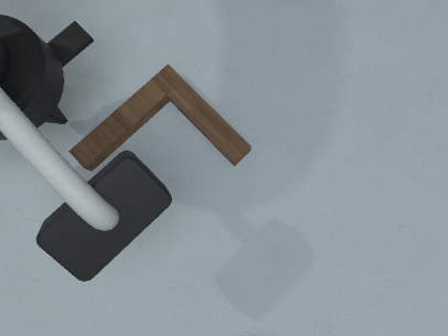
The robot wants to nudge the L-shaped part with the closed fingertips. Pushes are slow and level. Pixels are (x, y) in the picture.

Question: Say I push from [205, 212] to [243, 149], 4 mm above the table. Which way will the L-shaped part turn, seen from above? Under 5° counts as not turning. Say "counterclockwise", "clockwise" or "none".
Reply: counterclockwise
